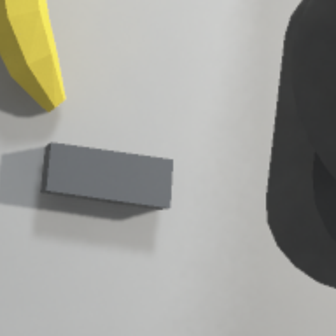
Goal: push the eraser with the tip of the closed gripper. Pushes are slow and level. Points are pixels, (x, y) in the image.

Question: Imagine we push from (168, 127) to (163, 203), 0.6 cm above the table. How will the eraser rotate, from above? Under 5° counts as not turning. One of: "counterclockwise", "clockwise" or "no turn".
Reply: clockwise
